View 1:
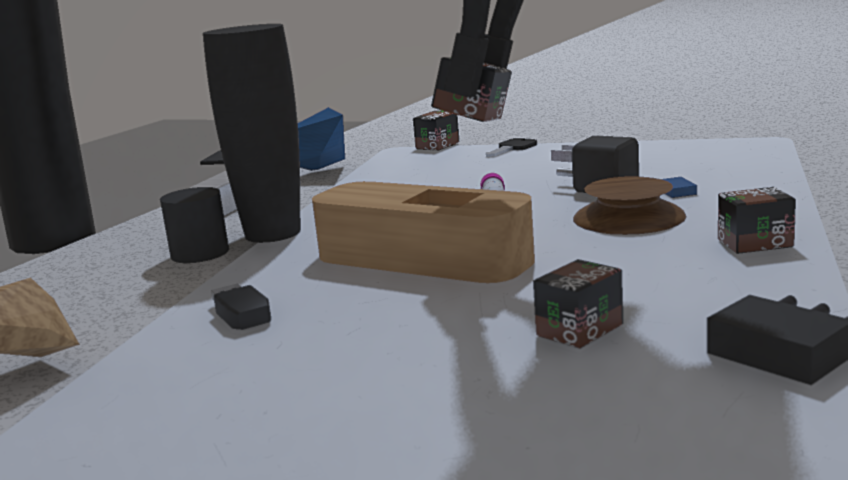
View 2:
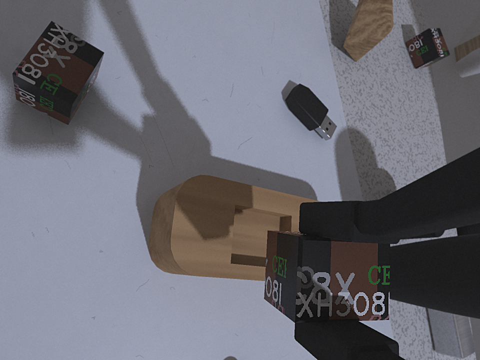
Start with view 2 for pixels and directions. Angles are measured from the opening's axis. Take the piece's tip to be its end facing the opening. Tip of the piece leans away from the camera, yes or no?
Yes

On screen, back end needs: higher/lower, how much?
Higher, 7.9°

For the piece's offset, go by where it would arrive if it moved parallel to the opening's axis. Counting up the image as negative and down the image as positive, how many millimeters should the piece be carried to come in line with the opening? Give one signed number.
-10.0 mm

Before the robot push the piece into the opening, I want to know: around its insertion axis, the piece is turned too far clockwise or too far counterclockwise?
Too far counterclockwise

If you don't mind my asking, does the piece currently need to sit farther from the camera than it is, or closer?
farther

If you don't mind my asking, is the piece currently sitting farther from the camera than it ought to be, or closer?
closer
